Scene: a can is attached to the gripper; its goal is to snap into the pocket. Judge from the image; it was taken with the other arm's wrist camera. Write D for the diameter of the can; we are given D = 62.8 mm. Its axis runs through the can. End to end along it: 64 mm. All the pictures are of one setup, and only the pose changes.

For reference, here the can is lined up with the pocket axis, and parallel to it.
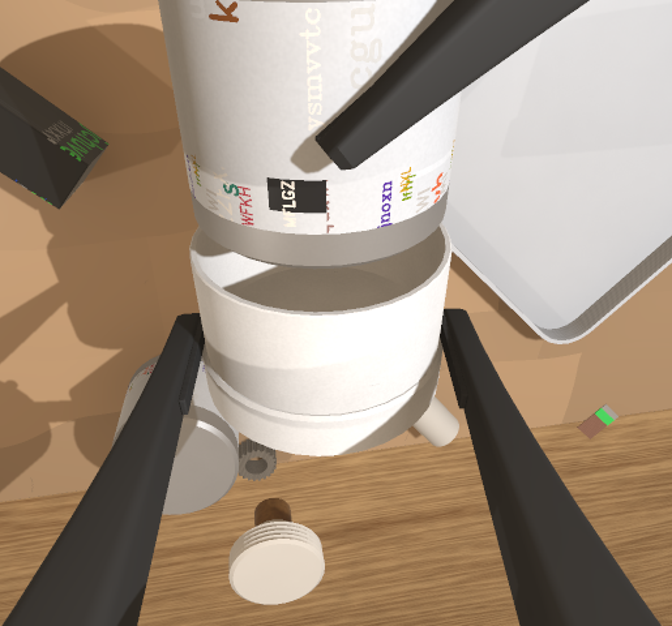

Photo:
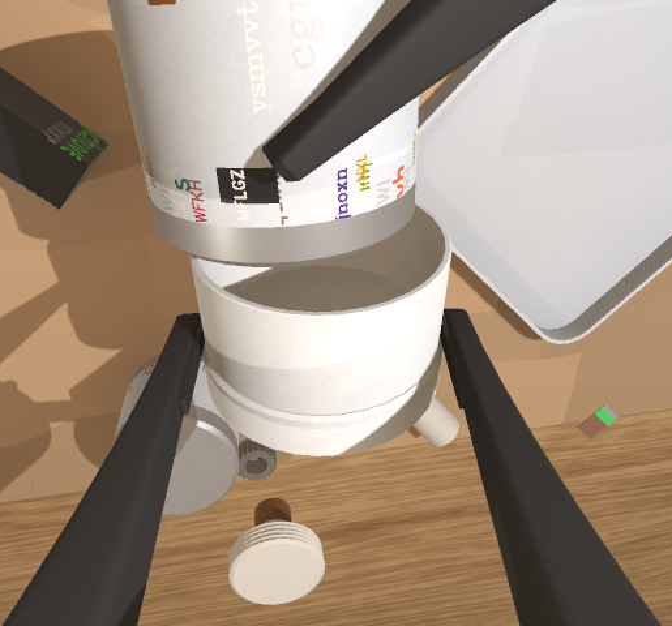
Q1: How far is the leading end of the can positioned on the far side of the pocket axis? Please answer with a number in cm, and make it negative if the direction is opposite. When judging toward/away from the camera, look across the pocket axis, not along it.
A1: -0.41
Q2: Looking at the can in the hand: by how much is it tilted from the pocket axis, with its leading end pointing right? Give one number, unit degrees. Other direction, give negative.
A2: +2
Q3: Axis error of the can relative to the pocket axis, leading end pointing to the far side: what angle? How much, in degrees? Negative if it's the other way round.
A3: -6
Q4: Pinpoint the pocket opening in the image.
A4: (320, 236)
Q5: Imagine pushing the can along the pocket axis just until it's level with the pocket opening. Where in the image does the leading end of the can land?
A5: (288, 245)

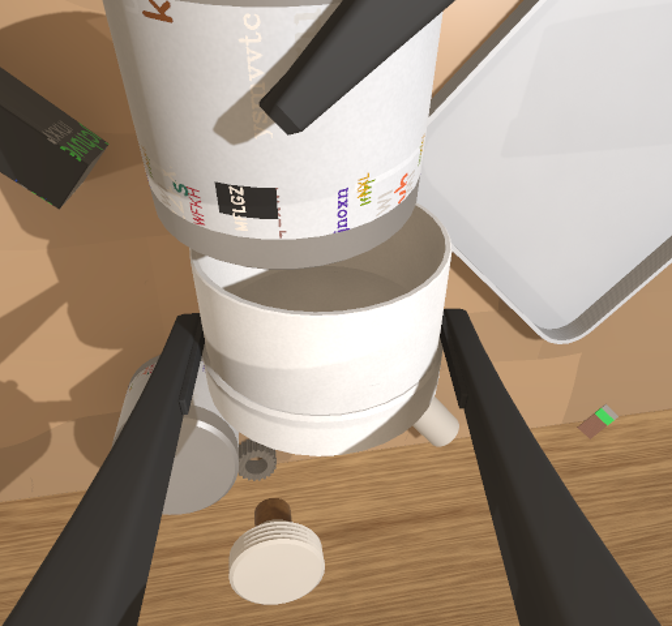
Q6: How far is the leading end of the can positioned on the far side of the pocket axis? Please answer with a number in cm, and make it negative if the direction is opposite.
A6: -0.30
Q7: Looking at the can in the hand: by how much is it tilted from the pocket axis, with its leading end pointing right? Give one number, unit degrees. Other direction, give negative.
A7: 0
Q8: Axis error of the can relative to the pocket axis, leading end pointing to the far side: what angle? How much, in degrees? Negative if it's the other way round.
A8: +8
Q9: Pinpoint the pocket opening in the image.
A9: (320, 236)
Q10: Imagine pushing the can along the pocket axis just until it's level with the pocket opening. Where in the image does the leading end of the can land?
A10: (290, 243)

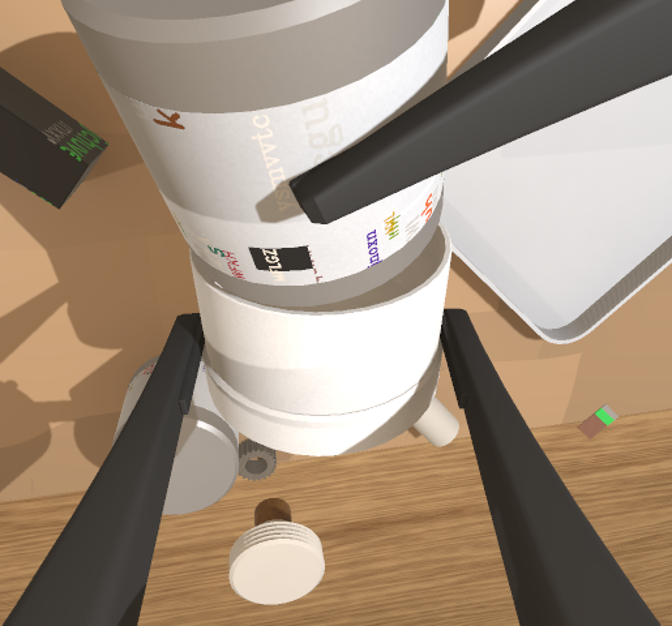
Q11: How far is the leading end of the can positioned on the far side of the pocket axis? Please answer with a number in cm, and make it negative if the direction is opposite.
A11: -0.42
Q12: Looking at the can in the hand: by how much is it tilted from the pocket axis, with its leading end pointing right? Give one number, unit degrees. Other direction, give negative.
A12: +8
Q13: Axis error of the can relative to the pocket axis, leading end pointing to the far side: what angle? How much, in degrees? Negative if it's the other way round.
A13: +18
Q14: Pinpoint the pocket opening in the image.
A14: (320, 236)
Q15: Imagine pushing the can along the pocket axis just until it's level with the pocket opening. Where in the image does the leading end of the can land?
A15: (314, 245)

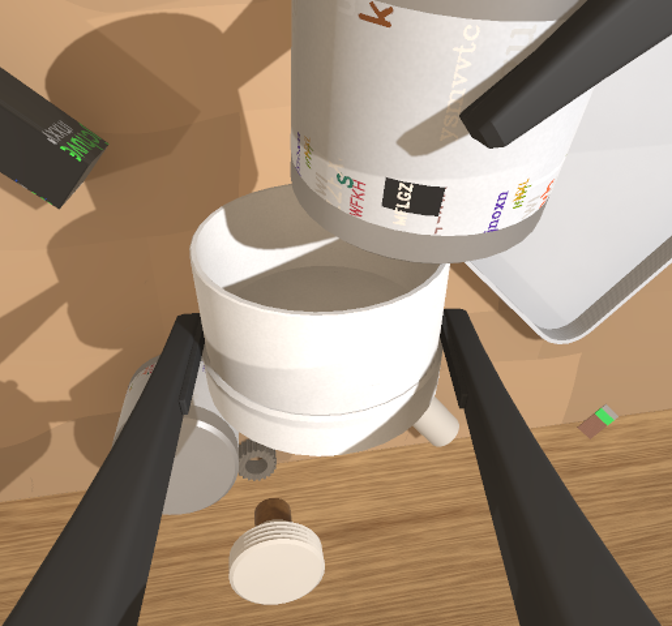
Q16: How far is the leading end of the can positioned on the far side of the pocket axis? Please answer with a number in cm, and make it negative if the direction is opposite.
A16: +0.38
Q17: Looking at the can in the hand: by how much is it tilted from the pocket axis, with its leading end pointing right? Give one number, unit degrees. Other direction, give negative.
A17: -4
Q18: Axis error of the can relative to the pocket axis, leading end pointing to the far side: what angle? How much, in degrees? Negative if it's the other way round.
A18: +9
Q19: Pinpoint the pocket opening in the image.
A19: (320, 236)
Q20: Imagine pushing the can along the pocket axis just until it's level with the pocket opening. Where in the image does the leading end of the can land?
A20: (410, 232)

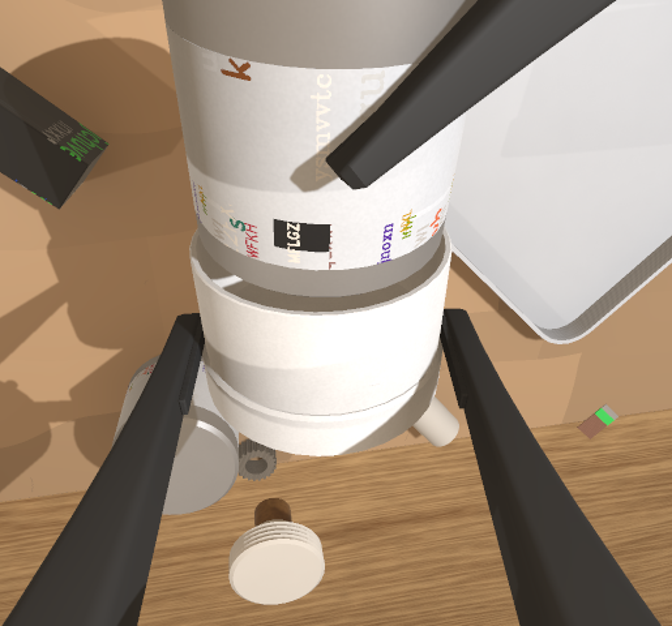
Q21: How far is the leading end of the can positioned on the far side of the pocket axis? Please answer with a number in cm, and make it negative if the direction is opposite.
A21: +0.08
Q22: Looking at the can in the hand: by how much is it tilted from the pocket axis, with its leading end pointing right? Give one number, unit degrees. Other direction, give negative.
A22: -2
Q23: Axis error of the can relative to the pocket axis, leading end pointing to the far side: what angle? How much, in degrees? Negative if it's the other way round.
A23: +6
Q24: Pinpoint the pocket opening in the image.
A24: (320, 236)
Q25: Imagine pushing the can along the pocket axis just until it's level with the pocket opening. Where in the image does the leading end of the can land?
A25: (321, 235)

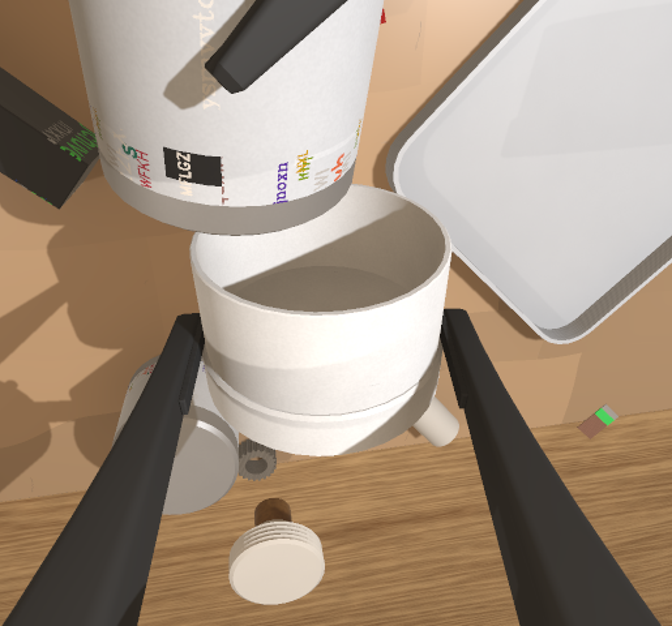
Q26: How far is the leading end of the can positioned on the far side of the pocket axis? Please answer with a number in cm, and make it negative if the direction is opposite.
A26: +1.05
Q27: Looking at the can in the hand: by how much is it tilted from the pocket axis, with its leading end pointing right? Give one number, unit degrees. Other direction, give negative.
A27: -6
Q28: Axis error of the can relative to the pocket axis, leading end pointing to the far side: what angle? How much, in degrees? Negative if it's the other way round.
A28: +10
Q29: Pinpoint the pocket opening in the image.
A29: (320, 236)
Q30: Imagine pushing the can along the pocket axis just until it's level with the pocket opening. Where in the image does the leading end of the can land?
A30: (239, 222)

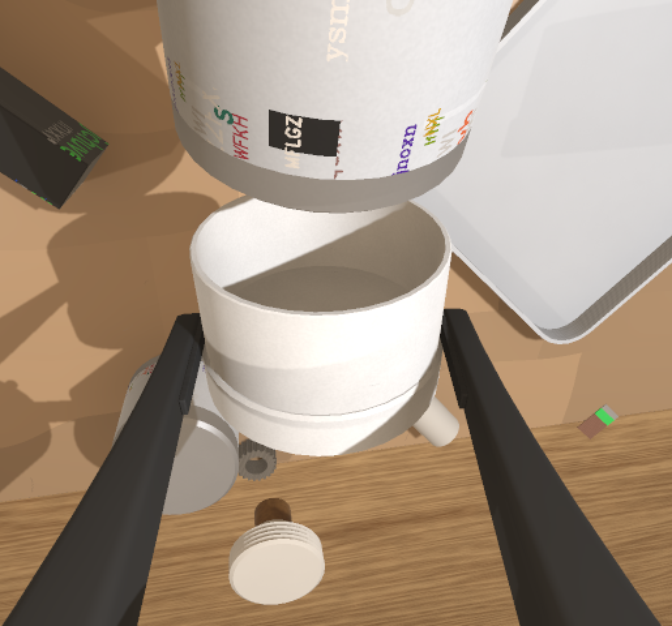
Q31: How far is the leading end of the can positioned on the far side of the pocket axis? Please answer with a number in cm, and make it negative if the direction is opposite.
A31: -0.70
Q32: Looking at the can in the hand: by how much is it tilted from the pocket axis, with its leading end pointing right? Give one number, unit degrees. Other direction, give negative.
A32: -5
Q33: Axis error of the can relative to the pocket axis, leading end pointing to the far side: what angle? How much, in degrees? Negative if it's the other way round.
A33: +15
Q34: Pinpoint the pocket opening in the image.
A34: (320, 236)
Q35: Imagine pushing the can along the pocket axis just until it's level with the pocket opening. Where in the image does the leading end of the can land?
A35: (323, 250)
